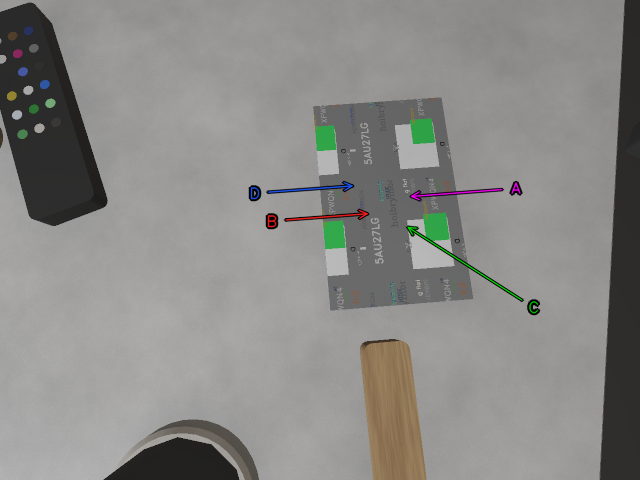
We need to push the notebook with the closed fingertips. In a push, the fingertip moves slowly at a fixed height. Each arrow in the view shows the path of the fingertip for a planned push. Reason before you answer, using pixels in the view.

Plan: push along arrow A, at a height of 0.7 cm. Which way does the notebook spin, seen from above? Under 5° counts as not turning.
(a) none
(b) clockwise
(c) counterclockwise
Center of mass: (387, 200)
Path: (502, 189) to (411, 196)
Looking along the push, its line passes 0.1 cm right of the center of mass.
That leaves almost no lever to turn it.
Answer: a
